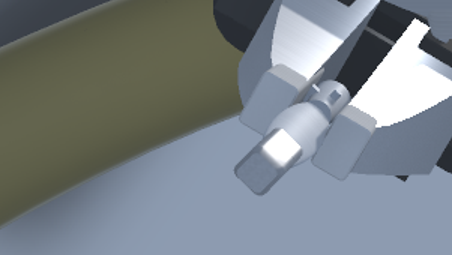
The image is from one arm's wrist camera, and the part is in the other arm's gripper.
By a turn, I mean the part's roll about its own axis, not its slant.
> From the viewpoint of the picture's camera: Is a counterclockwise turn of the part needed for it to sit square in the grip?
yes
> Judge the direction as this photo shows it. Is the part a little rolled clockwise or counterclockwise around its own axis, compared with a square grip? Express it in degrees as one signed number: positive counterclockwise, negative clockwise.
-14
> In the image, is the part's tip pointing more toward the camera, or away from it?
toward
